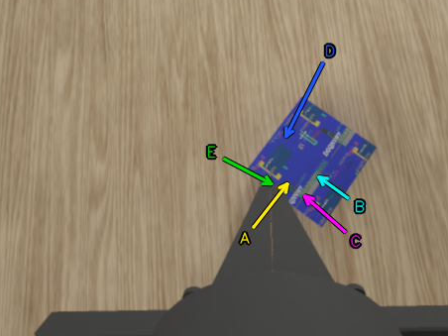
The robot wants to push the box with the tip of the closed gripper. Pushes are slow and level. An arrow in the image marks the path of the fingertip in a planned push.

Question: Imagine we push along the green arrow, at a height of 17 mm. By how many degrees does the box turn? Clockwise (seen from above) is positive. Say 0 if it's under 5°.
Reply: -23
